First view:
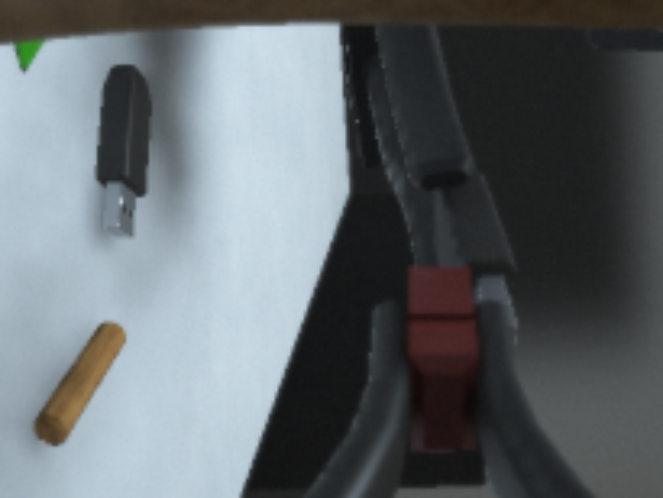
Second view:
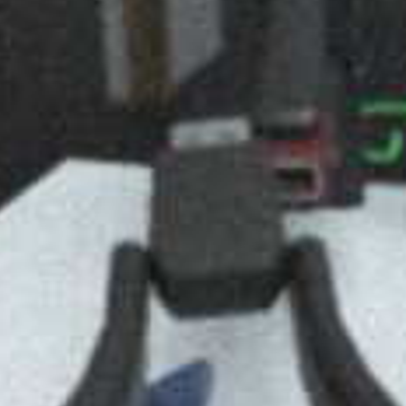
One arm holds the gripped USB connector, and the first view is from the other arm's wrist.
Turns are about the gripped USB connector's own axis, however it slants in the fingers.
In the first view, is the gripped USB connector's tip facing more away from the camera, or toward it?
Toward
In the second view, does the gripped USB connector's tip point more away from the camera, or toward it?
Away
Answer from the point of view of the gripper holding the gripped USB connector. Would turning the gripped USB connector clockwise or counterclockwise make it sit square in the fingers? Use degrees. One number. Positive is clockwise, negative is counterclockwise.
5
